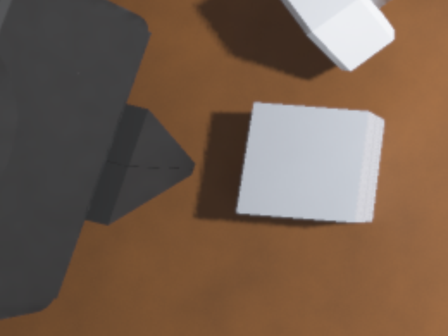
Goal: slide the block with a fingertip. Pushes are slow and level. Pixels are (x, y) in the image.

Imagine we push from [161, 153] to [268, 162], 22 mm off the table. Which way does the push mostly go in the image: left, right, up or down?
right

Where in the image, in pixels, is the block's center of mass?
[315, 163]

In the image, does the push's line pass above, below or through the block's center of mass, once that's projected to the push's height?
Through it

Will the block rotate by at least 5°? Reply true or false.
false
